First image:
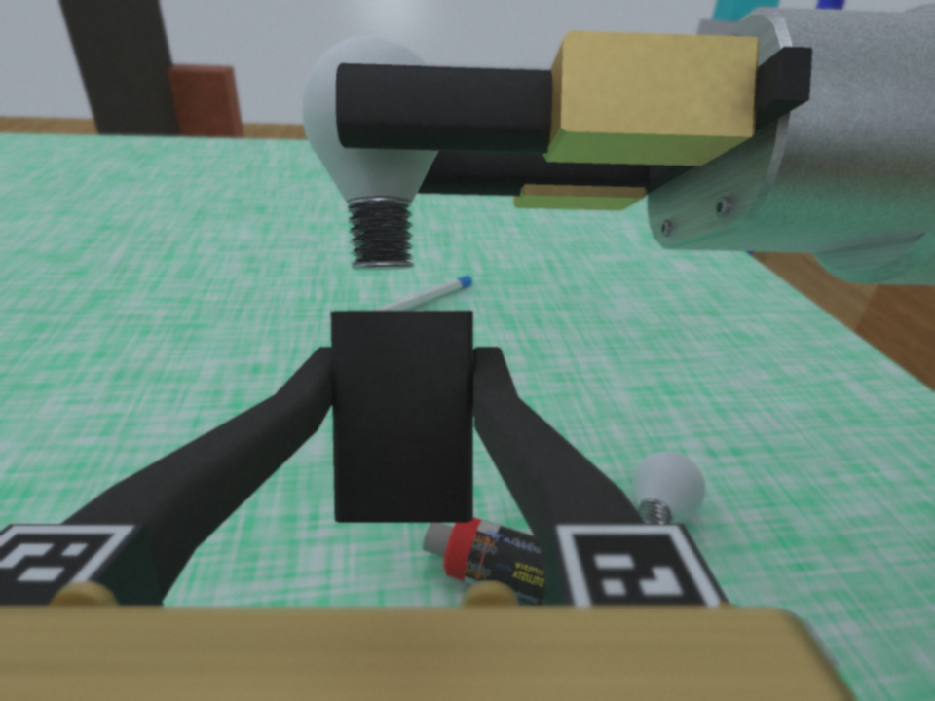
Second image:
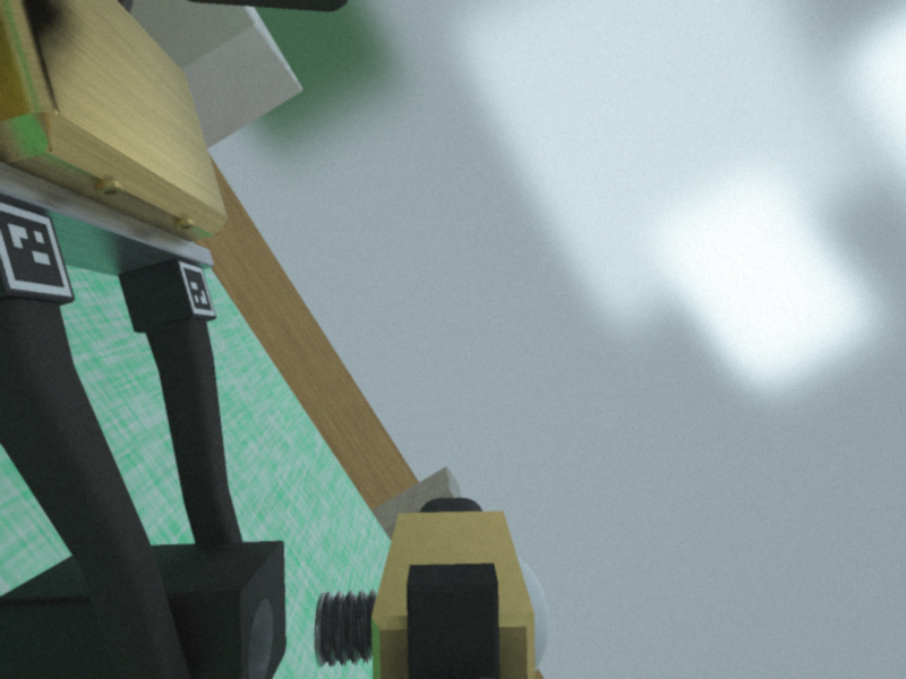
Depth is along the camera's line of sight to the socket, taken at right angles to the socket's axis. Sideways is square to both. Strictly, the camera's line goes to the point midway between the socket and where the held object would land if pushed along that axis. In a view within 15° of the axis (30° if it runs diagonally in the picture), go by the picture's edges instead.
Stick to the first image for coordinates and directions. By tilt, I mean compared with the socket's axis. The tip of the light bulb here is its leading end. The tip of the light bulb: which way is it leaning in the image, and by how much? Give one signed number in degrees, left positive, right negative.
-2°
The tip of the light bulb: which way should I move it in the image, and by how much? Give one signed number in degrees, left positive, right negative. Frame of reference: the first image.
2°
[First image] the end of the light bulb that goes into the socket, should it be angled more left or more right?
left
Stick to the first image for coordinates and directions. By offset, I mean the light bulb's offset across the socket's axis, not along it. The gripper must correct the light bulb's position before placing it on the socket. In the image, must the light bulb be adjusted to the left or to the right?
To the right
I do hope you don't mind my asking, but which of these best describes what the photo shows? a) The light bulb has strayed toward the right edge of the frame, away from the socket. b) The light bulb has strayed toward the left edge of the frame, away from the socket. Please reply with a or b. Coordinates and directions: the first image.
b
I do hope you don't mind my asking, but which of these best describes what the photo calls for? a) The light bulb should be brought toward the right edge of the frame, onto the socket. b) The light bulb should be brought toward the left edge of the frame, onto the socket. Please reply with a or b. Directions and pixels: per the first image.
a
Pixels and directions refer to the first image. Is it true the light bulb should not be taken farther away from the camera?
Yes
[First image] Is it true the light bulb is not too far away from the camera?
No
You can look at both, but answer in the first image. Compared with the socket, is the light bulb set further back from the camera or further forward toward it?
Further back
